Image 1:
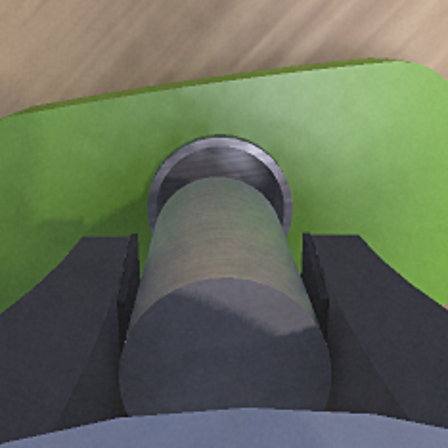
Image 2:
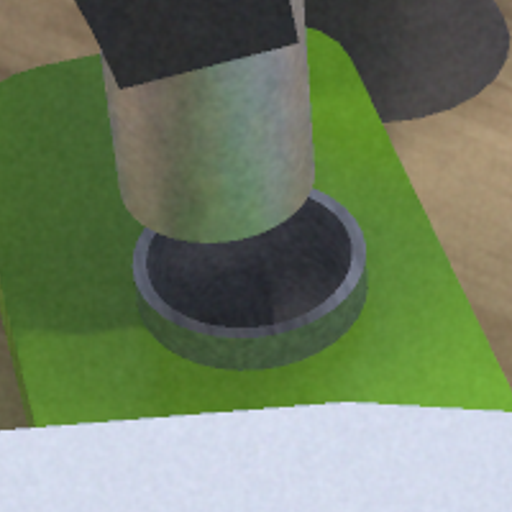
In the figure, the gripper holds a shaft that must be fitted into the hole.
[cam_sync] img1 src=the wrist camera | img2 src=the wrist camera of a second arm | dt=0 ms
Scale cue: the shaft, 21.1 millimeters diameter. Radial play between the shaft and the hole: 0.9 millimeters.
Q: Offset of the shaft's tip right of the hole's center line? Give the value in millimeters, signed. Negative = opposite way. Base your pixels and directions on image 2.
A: -2.6

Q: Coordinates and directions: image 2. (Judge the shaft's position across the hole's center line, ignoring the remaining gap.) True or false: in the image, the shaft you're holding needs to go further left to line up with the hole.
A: False
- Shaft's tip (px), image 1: [217, 240]
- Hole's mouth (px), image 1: [220, 210]
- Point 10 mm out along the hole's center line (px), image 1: [221, 222]
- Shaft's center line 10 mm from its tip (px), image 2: [209, 104]
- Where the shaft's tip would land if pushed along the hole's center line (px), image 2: [225, 254]

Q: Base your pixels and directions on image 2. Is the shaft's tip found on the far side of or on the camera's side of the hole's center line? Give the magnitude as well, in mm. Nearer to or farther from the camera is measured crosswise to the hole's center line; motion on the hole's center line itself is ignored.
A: Far side, 0.5 mm
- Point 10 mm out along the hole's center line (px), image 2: [242, 187]
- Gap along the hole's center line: 11.4 mm
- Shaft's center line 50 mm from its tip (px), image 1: [224, 356]
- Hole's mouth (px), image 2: [249, 255]
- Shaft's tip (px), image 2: [216, 176]
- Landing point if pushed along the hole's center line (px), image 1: [217, 224]
